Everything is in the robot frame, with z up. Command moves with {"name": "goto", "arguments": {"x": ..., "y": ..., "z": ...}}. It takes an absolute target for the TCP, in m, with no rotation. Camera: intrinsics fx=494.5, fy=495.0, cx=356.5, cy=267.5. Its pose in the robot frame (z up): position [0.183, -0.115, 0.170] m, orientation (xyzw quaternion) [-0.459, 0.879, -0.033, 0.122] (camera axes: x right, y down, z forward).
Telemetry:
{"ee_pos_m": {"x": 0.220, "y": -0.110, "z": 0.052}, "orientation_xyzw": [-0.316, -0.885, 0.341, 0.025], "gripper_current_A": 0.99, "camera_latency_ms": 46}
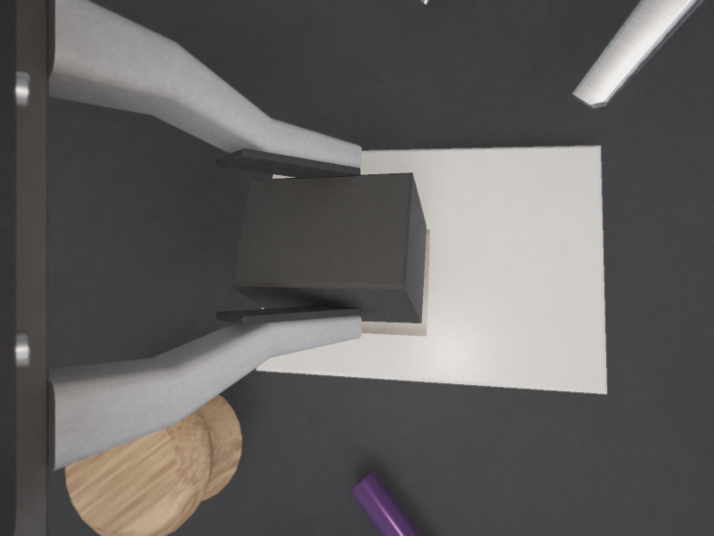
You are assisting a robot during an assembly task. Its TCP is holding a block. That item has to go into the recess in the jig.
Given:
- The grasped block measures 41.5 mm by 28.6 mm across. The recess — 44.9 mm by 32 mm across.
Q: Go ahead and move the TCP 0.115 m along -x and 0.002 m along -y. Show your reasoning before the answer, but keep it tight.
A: Now at {"x": 0.220, "y": -0.110, "z": 0.052}
Move by {"x": -0.115, "y": -0.002, "z": 0.000}
x: 0.220 - 0.115 = 0.105
y: -0.110 - 0.002 = -0.112
z: 0.052 + 0.000 = 0.052
Final answer: {"name": "goto", "arguments": {"x": 0.105, "y": -0.112, "z": 0.052}}

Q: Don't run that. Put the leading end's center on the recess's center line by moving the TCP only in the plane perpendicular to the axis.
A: {"name": "goto", "arguments": {"x": 0.220, "y": -0.109, "z": 0.052}}
